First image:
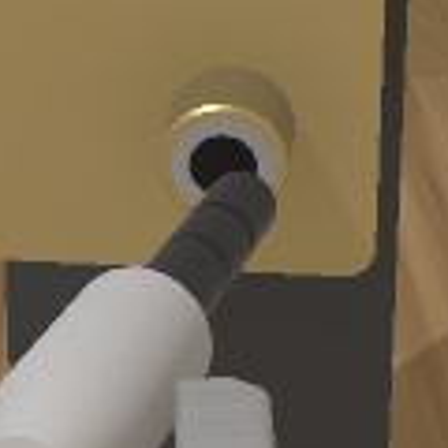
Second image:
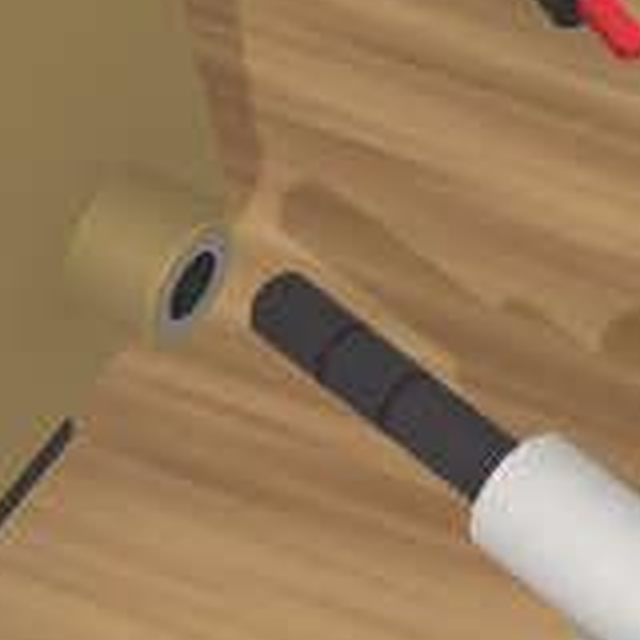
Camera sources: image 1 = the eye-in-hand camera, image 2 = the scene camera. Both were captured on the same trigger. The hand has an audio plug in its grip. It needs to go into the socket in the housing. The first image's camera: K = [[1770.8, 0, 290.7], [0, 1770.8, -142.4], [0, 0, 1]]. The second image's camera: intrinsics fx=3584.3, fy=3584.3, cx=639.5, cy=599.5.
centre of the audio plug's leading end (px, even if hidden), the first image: (245,201)
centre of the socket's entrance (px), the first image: (223,166)
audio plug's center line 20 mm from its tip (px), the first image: (180,286)
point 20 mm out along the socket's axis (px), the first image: (199,278)
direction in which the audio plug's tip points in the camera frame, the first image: [0.24, -0.16, 0.96]
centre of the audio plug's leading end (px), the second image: (270,297)
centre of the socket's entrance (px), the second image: (192,285)
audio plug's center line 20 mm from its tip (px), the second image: (434,425)
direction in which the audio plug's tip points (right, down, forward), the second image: [-0.71, -0.56, 0.43]
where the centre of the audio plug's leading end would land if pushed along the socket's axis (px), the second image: (210,263)
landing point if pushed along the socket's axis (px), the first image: (251,168)
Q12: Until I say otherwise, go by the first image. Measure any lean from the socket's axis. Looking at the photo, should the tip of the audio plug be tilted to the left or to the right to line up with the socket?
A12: To the left.
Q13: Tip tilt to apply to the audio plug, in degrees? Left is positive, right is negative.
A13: +12°
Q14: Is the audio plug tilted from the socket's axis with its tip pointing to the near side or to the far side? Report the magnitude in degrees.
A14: far side, 6 degrees
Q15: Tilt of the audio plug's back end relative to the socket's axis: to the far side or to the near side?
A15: near side
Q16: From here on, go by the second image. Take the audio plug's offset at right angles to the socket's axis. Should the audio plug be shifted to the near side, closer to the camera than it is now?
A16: Yes
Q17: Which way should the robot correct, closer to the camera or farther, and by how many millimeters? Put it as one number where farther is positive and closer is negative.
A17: -1 mm
